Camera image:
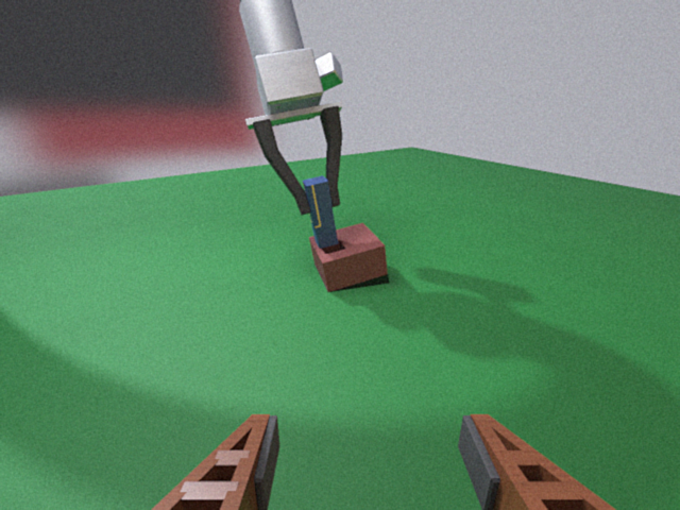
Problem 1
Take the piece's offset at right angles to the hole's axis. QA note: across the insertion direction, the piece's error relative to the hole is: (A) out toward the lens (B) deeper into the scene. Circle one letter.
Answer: B

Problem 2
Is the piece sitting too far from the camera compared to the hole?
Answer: Yes

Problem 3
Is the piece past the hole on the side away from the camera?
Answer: Yes

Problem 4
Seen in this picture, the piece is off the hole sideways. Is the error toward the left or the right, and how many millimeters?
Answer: Toward the left, 6 mm

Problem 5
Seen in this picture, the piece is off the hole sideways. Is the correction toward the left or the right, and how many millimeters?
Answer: Toward the right, 6 mm
